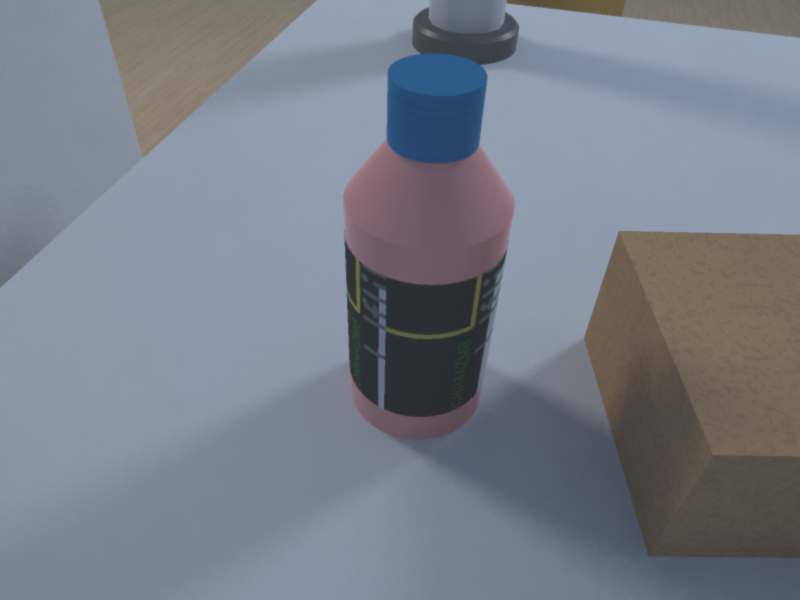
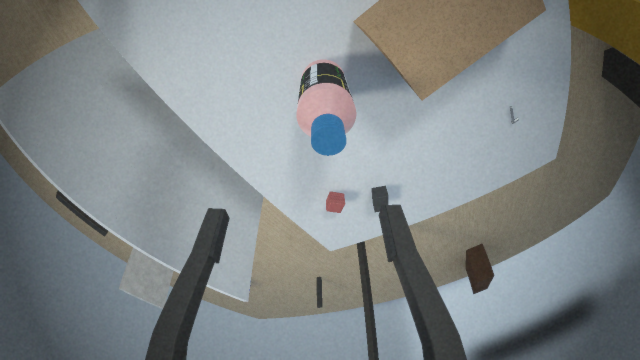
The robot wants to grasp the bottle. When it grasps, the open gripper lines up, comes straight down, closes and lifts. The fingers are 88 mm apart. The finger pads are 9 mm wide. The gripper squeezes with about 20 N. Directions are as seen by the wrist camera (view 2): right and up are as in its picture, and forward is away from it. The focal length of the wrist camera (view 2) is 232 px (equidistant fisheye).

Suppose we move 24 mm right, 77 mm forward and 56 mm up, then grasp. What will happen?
It slips out as the fingers close.

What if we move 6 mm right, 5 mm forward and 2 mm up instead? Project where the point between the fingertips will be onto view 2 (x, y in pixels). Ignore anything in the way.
(313, 207)

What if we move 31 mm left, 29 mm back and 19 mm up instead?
(228, 177)
